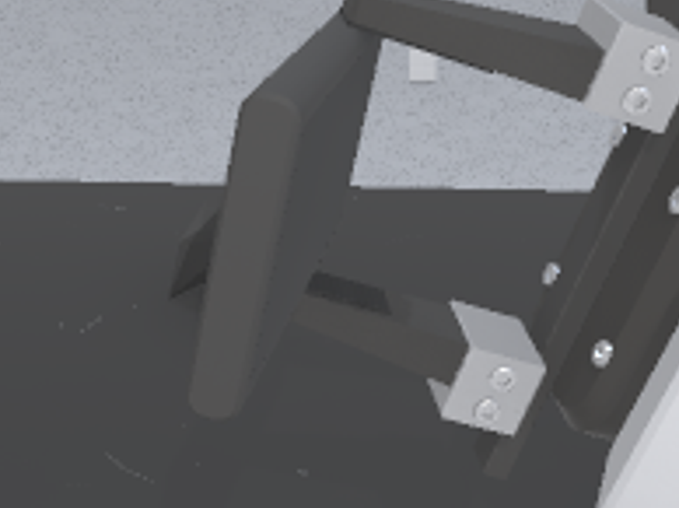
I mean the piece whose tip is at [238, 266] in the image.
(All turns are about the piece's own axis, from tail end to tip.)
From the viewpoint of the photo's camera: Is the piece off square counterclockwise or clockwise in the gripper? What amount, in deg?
9° counterclockwise

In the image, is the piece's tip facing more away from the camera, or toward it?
toward

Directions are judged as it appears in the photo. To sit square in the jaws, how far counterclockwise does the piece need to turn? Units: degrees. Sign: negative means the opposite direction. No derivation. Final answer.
-9
